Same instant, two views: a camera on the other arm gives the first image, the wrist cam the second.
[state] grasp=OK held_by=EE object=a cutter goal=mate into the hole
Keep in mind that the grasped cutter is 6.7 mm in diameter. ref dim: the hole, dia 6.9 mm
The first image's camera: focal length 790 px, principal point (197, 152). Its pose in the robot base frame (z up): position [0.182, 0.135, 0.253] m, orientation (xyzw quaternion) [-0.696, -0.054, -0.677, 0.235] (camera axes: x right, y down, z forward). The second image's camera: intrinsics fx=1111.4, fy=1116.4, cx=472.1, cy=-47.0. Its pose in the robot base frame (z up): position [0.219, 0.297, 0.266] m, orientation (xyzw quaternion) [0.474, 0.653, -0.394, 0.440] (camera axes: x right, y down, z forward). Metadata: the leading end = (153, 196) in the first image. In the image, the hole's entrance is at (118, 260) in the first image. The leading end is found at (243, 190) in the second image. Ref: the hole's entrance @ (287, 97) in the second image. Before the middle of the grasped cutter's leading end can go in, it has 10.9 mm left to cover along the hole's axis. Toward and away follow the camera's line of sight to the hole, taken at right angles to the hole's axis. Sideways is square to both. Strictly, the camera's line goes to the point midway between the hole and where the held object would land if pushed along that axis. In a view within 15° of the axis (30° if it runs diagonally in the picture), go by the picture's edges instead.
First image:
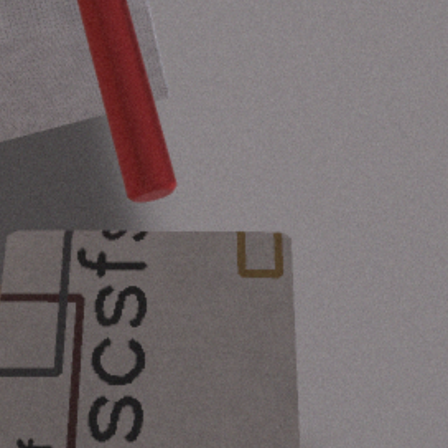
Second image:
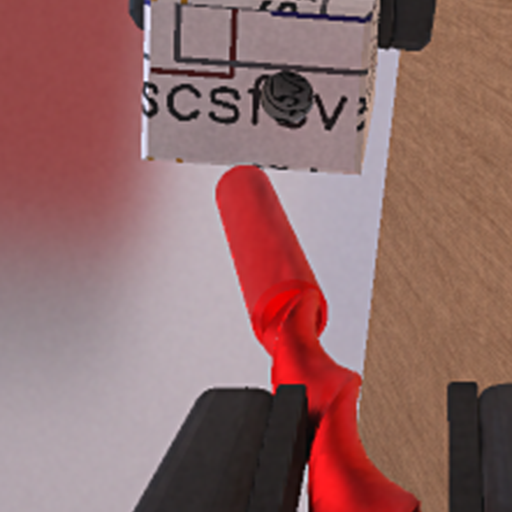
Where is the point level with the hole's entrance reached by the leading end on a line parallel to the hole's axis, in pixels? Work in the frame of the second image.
(258, 155)

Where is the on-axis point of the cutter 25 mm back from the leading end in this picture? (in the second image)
(271, 265)

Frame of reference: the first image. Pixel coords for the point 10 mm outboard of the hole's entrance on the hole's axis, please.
(122, 179)

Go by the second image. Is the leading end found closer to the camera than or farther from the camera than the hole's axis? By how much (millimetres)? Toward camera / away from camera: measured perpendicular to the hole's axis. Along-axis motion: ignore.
9 mm farther

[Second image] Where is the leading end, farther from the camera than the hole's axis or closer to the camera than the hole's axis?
farther

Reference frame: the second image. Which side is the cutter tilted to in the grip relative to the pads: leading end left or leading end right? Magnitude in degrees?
16 degrees left

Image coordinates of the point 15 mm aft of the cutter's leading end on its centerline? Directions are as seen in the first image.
(125, 90)

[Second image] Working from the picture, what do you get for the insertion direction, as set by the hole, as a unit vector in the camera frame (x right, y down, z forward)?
[-0.02, -0.21, 0.98]

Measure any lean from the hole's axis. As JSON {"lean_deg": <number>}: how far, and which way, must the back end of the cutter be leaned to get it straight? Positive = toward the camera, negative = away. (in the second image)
{"lean_deg": -13}

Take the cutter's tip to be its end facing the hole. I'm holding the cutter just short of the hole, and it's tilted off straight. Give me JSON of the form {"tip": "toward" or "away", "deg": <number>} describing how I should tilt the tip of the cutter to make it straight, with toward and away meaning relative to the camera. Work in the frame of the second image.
{"tip": "toward", "deg": 13}

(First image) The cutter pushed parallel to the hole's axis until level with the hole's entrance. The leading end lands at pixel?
(151, 278)

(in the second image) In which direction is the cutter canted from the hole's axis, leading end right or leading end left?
left

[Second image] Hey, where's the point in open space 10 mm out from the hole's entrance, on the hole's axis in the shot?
(275, 125)
